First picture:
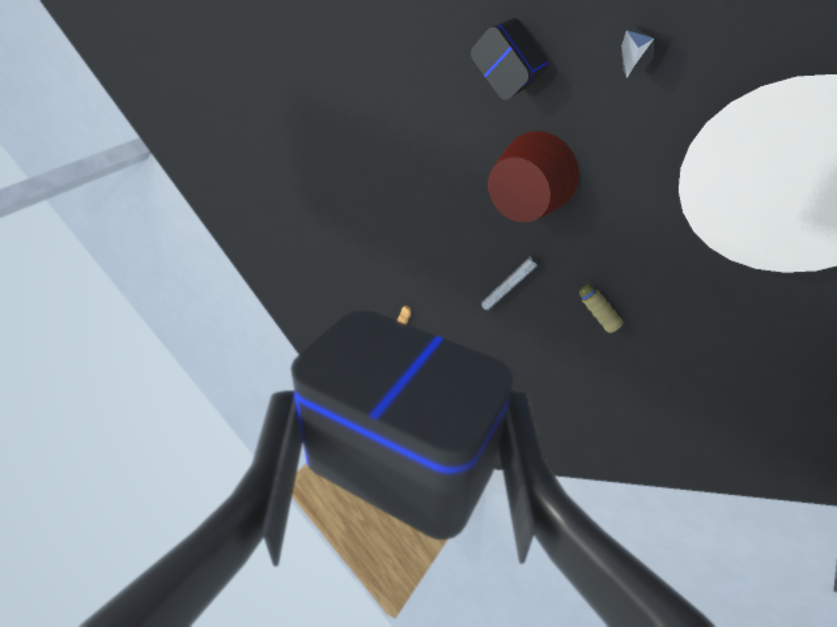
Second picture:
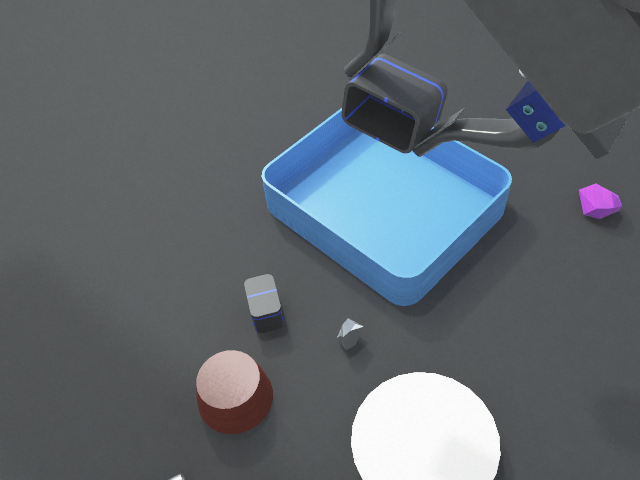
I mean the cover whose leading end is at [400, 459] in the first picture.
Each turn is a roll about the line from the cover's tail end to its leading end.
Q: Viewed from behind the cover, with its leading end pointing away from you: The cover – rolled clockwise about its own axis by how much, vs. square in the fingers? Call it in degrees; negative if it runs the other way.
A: 30.7
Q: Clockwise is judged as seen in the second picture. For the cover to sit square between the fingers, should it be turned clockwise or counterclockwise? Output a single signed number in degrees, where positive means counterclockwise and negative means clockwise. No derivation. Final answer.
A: -30.7
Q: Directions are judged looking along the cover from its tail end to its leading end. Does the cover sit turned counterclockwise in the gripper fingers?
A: no
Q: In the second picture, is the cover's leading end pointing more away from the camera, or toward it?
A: toward
